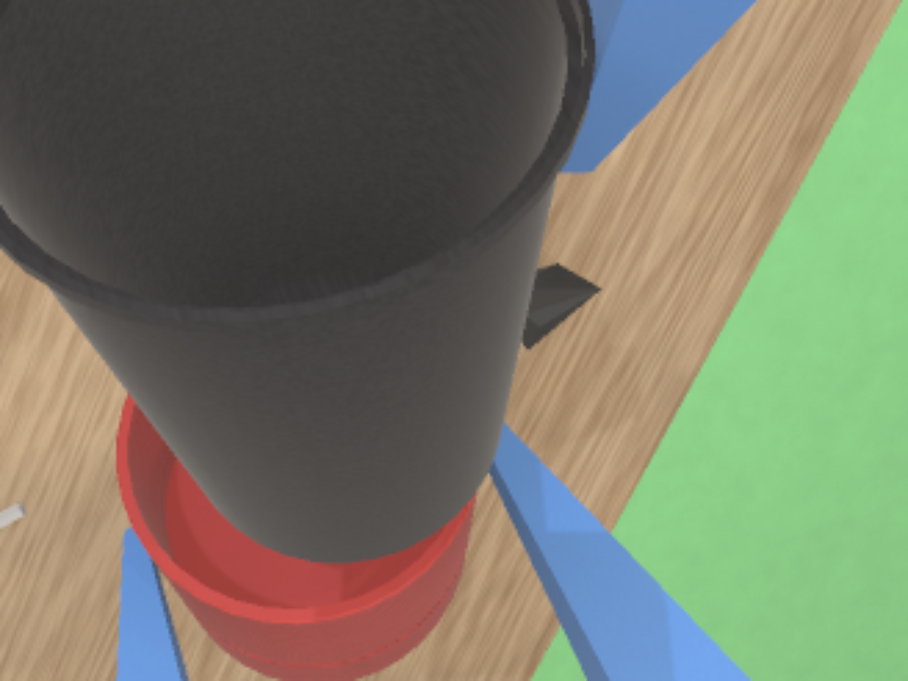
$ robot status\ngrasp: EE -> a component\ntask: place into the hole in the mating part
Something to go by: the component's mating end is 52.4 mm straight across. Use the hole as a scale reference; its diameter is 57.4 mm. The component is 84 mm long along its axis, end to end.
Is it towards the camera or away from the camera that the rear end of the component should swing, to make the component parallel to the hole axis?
Towards

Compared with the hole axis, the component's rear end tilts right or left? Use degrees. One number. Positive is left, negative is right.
2

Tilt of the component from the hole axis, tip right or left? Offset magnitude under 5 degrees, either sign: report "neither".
neither

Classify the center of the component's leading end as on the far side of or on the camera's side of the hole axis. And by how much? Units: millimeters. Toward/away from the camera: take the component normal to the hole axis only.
Far side, 1.5 mm

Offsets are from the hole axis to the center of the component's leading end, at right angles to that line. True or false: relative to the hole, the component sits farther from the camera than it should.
True

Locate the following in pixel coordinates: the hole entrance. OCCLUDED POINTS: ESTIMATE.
(300, 429)

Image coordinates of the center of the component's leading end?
(343, 403)

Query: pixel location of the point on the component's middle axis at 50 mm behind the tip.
(306, 231)

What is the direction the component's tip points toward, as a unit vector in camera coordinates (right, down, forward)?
[0.07, 0.58, 0.81]

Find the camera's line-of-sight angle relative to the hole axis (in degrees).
22 degrees

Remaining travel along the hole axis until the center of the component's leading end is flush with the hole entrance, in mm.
4.0 mm

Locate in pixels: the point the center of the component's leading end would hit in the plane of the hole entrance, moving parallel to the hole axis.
(344, 412)

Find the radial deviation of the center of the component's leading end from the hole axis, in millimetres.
7.9 mm
